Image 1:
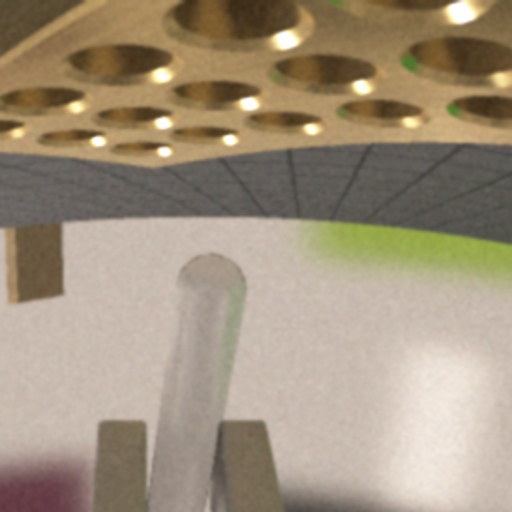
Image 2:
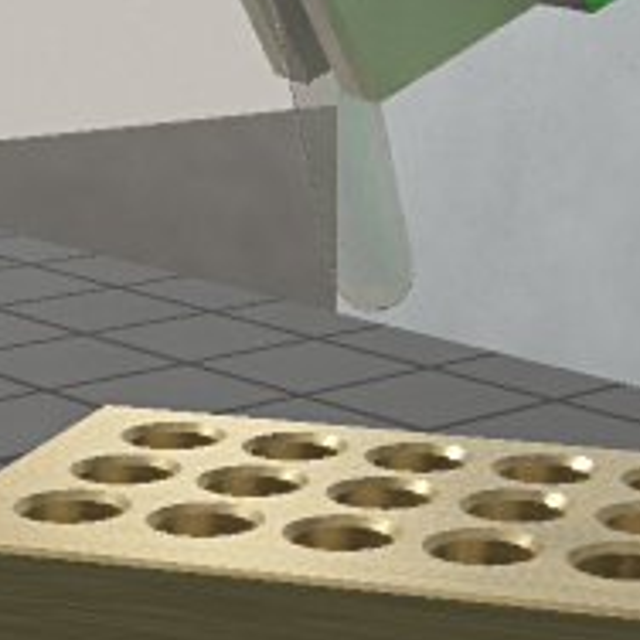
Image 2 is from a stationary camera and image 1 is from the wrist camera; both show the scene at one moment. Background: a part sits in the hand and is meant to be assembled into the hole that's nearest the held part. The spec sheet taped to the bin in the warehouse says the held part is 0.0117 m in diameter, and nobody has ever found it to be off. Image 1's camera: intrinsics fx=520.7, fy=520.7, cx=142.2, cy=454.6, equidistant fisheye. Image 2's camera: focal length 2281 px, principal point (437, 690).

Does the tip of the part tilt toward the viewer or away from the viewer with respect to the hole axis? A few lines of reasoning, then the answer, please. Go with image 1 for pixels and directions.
If it were straight, the part would be seen about 89° from end-on
It's seen about 99° from end-on
Its rear end leans 99 - 89 = 10° away from the viewer, so its tip points toward the viewer
Answer: toward
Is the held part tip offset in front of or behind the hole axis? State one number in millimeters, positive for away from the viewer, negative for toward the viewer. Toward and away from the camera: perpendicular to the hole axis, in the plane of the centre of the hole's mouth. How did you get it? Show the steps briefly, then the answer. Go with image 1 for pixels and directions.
Image 1: tip at (216, 255), hole at (217, 97)
Image 2: tip at (381, 309), hole at (382, 492)
Let g be the gap along the axis, d the offset away from image 1's camera, and s the offset to the right in image 1
s ≈ -0.4 mm
In image 1 it looks 25.6 mm out along the axis: 0.95 g + 0.31 d = 25.6
In image 2 it looks -0.4 mm across the axis (right is positive): -0.83 d + 0.56 s = -0.4
Solving: g = 26.9 mm, d = 0.2 mm
Answer: 0.2
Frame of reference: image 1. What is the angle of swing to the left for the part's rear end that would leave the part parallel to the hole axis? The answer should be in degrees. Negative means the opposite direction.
-8
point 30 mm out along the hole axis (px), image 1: (218, 274)
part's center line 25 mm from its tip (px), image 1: (194, 393)
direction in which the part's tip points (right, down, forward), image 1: [0.10, -0.84, -0.53]
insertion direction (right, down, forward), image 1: [-0.01, -0.93, -0.36]
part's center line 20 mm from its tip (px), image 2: (351, 168)
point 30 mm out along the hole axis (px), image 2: (384, 287)
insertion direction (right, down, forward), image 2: [-0.02, 0.93, 0.37]
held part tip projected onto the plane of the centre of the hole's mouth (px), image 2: (379, 492)
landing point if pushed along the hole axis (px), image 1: (215, 97)
